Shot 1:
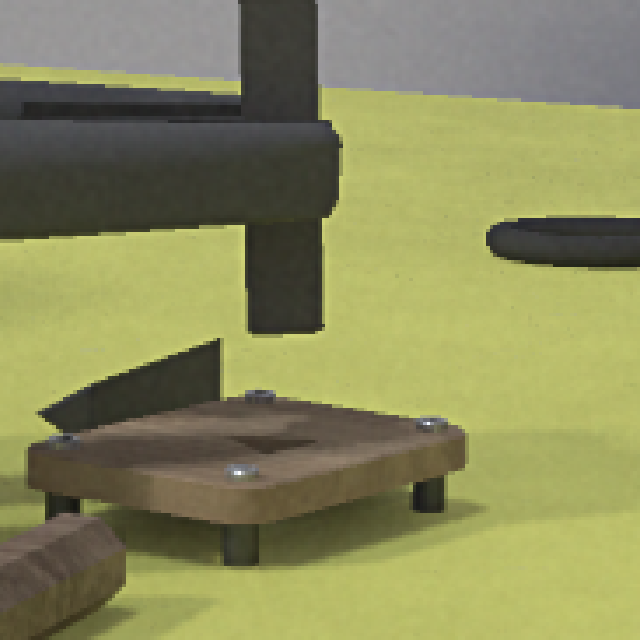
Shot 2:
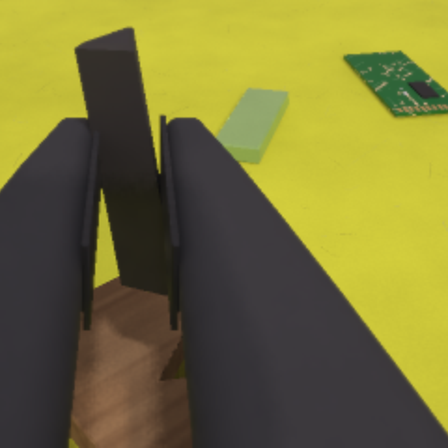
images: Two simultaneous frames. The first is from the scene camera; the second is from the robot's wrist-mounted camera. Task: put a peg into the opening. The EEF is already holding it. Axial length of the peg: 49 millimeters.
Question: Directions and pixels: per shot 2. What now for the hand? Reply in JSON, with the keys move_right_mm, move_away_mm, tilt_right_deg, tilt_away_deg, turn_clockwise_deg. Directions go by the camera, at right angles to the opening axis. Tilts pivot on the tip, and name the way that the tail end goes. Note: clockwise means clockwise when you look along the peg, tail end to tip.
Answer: {"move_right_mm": 5.8, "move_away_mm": -2.5, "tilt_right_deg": 6, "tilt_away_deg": 1, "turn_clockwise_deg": -36}

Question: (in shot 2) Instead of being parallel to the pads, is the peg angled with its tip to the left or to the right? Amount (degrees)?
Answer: Right, 9°

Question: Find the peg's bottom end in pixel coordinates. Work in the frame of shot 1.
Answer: (278, 333)

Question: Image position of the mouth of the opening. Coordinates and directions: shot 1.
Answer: (271, 442)

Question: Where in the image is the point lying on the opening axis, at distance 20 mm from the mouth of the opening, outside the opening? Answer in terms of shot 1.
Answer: (275, 303)

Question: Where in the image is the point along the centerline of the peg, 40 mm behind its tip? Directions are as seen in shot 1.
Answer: (271, 51)

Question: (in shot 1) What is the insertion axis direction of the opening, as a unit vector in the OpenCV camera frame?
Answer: [-0.05, 0.97, 0.22]

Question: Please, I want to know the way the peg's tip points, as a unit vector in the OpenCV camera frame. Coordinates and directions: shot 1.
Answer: [0.01, 0.99, 0.14]

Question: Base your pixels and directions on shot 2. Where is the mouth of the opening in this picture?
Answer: (193, 358)

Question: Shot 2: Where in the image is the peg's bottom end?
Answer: (158, 283)

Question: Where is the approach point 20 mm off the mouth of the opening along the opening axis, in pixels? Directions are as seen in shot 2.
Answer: (189, 265)

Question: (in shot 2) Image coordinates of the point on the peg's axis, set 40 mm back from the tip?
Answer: (121, 84)

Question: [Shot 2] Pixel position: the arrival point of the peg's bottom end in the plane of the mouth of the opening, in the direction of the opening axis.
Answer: (162, 350)

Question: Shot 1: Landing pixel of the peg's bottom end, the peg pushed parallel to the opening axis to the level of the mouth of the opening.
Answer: (275, 434)
